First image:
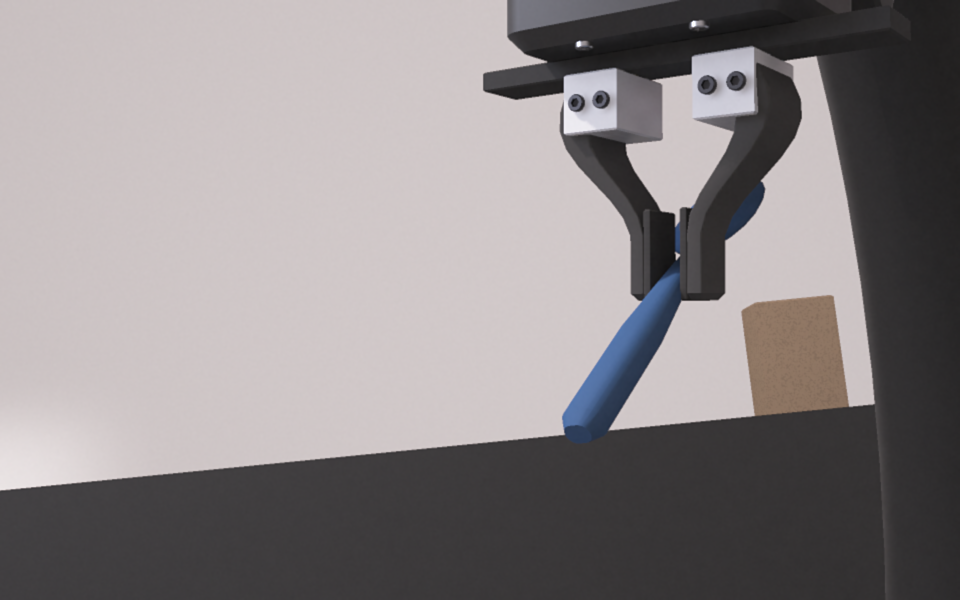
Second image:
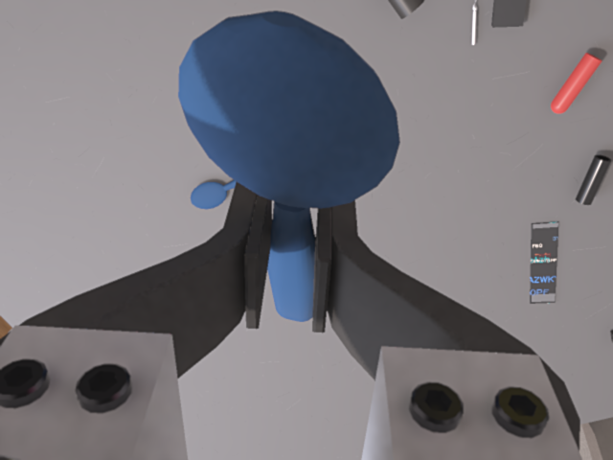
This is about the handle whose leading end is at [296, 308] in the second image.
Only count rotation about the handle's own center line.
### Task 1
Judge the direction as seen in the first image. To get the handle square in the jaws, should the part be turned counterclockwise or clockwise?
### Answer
clockwise
